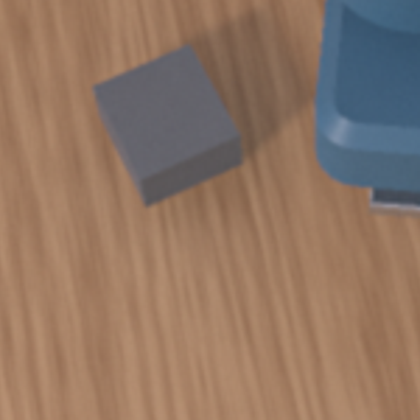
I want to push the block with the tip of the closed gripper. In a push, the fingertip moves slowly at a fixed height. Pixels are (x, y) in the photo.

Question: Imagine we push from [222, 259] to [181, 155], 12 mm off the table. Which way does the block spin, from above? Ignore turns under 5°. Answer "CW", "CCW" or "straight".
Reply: straight
